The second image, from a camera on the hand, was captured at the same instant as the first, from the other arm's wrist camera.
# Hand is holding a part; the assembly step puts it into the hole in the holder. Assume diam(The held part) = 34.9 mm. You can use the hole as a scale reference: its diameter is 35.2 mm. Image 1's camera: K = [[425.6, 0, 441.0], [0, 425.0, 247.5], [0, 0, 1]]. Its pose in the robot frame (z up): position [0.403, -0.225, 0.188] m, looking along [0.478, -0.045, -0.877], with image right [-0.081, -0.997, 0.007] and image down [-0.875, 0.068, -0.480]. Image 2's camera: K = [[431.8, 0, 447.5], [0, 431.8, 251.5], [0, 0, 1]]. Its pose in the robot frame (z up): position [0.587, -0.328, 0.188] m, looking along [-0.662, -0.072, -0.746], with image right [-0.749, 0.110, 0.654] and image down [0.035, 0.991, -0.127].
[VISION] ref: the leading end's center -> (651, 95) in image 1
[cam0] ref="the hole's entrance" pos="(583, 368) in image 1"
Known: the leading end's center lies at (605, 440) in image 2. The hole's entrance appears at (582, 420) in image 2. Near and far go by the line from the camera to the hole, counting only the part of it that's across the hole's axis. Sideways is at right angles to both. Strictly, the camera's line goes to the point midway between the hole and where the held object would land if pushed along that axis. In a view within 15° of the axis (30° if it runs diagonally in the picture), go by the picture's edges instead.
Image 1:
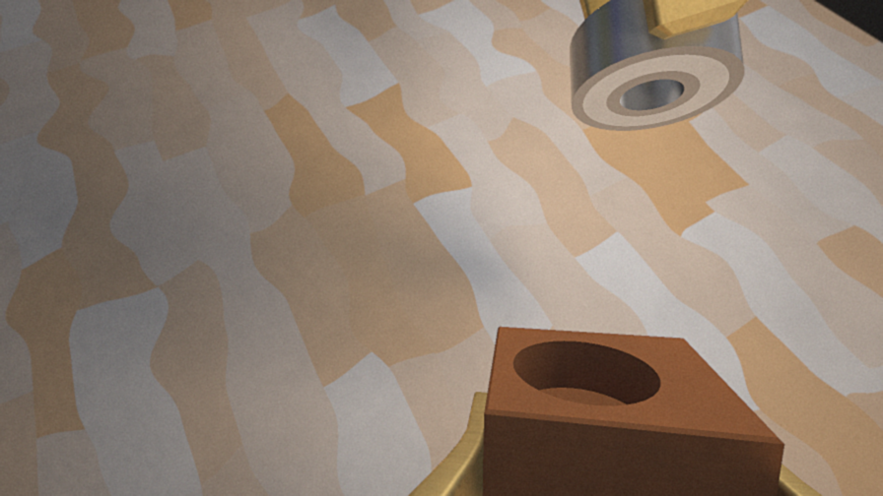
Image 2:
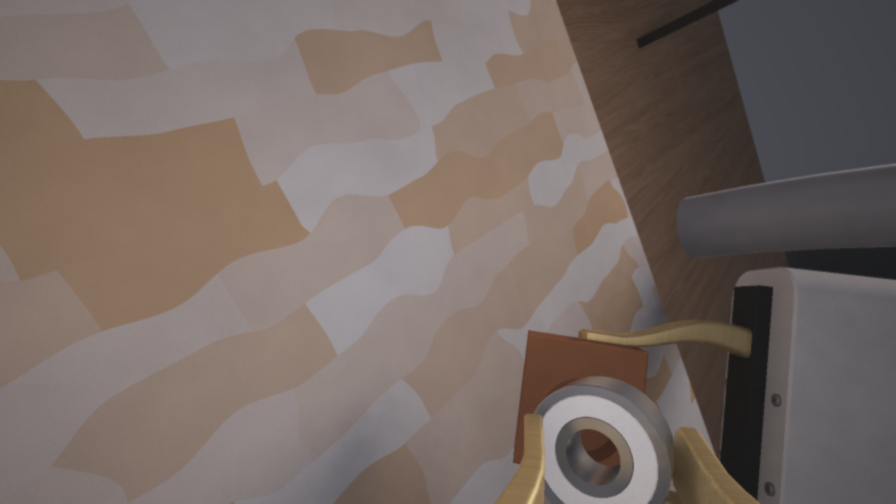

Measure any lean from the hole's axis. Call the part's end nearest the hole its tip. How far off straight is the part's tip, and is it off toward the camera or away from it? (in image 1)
20°, toward the camera
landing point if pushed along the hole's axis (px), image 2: (576, 391)

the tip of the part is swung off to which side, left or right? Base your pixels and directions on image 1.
right

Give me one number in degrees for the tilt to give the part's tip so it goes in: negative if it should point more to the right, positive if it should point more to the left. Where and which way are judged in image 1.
+7°
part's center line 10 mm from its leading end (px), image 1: (648, 56)

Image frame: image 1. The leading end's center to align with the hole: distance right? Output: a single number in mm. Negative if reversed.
-10.8

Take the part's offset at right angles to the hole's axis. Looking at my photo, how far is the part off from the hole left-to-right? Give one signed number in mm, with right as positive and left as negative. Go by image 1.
+10.8 mm

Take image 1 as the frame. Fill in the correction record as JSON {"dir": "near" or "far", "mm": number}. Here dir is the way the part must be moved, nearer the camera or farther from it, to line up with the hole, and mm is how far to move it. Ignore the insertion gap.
{"dir": "near", "mm": 5.8}

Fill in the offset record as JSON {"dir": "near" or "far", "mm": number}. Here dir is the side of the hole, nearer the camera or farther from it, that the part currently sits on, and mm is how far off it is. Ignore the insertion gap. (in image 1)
{"dir": "far", "mm": 5.8}
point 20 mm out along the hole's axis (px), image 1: (587, 292)
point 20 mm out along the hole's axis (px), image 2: (589, 435)
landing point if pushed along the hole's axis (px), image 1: (629, 365)
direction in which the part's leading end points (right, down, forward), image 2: [0.52, 0.10, 0.85]
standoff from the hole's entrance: 66.1 mm

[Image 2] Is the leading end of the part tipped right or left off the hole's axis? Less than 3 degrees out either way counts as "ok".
right

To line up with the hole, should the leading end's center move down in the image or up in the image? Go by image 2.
down
